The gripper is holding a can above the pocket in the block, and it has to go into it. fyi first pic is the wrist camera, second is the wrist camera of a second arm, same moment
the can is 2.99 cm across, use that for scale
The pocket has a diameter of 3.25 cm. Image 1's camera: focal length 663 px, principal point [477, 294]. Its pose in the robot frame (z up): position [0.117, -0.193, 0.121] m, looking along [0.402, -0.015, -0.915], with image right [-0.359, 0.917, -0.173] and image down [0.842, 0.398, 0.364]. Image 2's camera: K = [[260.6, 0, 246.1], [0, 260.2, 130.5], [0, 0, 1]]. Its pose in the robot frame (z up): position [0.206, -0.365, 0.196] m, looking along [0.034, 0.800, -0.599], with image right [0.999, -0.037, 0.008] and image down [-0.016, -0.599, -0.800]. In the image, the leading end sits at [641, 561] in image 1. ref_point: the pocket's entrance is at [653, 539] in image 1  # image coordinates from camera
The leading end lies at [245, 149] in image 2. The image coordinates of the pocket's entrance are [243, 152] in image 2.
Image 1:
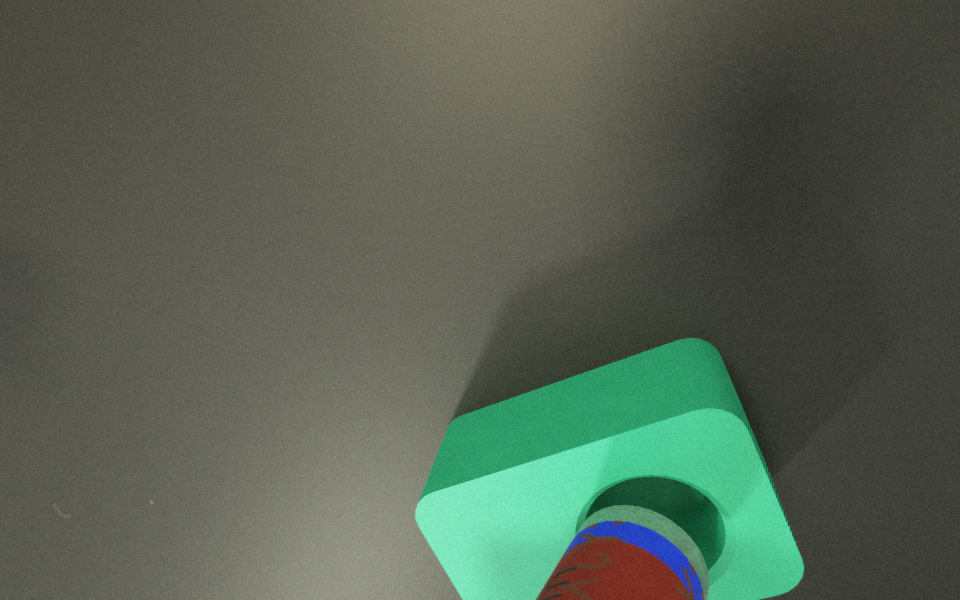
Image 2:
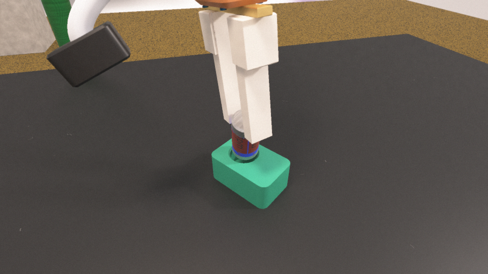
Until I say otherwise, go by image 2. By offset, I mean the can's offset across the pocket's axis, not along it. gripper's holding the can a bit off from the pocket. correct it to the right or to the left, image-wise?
to the left
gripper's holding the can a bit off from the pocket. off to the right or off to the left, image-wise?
to the right
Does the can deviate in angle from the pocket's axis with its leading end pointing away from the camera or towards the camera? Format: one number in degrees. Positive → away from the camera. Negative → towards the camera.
18
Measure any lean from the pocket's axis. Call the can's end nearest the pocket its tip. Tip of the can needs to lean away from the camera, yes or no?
No
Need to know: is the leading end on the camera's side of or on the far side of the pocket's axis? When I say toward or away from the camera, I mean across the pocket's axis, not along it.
Camera's side
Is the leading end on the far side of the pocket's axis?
No
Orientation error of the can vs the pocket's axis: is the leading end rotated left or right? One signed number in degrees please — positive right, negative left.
-1
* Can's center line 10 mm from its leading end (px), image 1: [629, 588]
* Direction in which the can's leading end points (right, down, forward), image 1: [0.46, -0.23, 0.86]
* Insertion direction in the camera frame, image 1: [0.17, -0.36, 0.92]
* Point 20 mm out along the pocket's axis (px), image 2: [243, 139]
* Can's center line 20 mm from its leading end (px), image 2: [245, 140]
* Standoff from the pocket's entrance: 7.3 mm
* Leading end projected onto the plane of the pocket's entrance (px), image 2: [245, 154]
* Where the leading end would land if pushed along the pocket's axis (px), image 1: [639, 538]
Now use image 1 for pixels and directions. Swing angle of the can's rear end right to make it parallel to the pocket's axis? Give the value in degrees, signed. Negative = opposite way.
16
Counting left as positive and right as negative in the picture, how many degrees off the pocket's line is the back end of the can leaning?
16°
